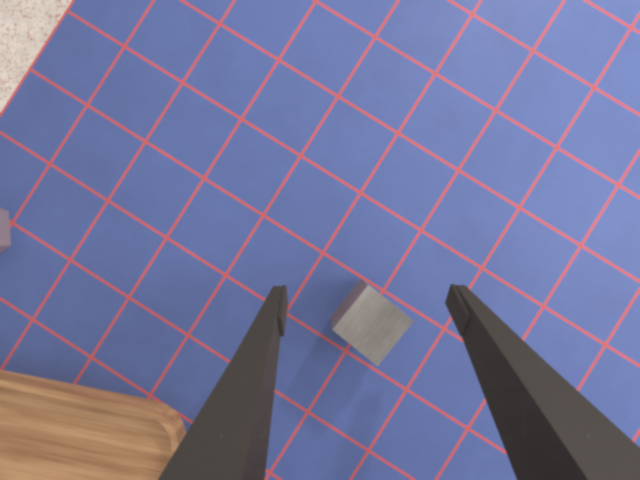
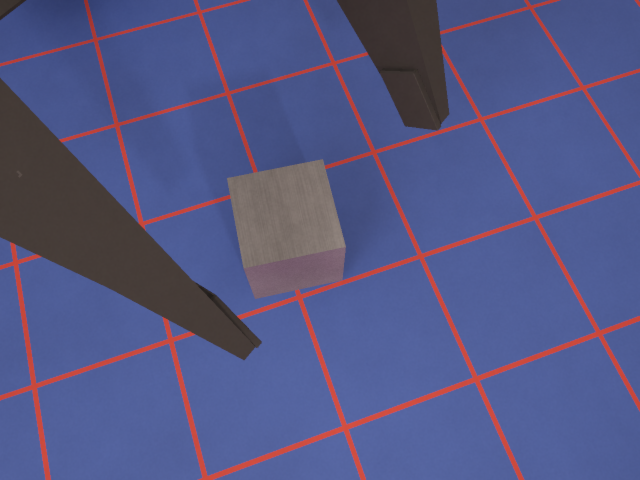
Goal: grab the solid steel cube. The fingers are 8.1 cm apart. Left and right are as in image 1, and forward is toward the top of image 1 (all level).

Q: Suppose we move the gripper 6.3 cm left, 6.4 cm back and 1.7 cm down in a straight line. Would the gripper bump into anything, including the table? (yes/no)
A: yes
